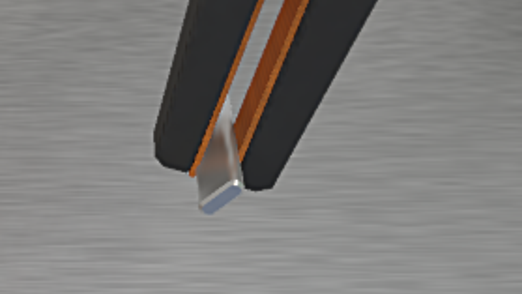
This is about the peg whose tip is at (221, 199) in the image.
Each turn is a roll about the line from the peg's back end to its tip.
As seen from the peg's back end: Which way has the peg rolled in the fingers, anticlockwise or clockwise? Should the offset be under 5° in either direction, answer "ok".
Anticlockwise
